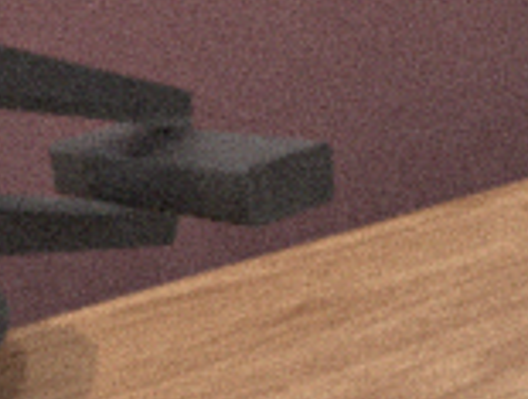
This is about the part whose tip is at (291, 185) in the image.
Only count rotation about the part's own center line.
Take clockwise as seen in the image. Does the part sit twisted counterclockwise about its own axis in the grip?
yes
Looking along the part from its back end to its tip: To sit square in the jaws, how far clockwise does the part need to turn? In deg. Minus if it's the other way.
-18
